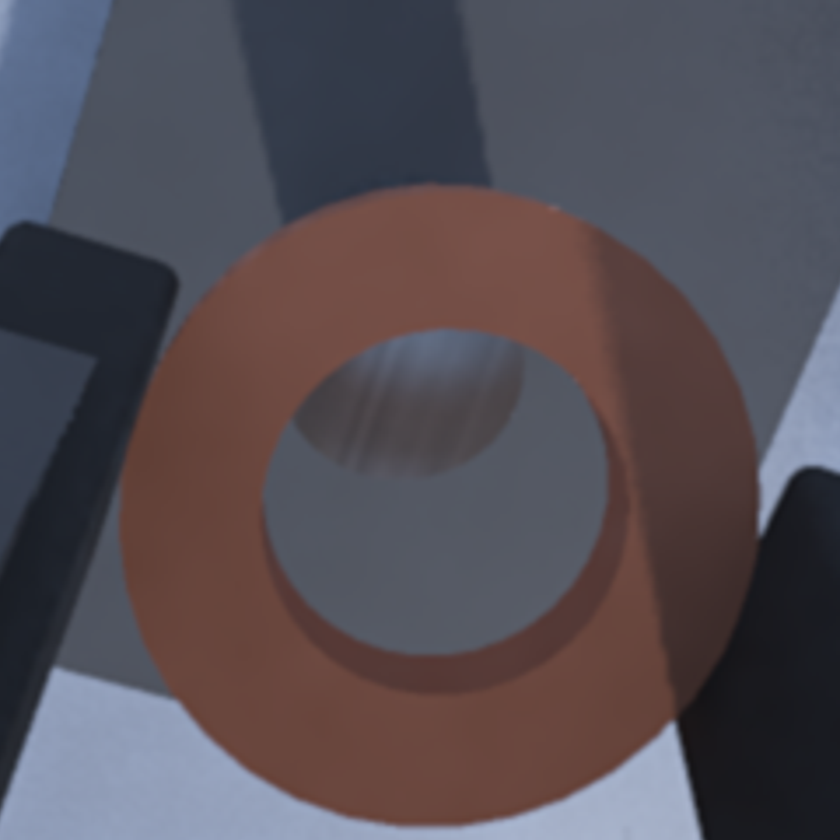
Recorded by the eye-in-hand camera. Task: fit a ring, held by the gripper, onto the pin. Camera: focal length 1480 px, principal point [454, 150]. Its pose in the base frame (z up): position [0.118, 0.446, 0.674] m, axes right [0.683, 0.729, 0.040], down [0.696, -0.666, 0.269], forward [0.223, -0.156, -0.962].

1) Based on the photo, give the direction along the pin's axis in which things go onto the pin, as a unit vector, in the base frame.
[0.00, 0.00, -1.00]

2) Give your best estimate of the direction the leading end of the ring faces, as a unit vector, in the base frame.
[0.11, -0.20, -0.97]

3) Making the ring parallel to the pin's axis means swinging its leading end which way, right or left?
Right

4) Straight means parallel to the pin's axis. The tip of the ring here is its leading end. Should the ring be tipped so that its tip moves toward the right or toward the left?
Its tip should move toward the right.

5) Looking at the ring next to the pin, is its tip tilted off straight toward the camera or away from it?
Its tip is tilted off away from the camera.

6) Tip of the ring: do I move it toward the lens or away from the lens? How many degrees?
Toward the lens, 13°

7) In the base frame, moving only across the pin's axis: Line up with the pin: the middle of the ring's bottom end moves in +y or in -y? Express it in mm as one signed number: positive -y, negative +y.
0.5

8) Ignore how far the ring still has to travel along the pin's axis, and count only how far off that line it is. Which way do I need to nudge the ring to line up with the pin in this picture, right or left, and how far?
Left, 1.9 mm

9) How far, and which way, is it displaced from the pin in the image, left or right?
1.9 mm right

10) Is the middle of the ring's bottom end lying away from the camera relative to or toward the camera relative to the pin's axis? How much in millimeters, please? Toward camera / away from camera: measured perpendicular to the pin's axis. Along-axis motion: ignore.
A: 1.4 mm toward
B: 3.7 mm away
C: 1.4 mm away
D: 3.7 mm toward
C

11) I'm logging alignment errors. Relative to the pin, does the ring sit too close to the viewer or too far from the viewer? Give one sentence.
It sits too far from the viewer.
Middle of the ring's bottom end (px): [437, 485]
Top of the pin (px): [401, 369]
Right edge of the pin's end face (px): [524, 363]
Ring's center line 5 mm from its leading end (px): [446, 511]
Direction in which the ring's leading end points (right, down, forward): [-0.11, -0.05, 0.99]
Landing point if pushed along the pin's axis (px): [431, 388]
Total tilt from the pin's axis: 13°
